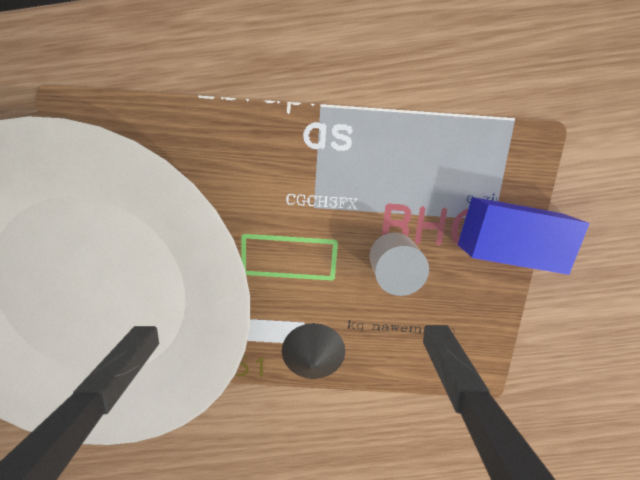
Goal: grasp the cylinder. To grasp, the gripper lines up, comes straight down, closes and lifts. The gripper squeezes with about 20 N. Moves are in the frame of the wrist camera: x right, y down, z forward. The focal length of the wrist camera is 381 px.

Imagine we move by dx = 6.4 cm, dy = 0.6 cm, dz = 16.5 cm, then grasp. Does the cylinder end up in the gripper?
No
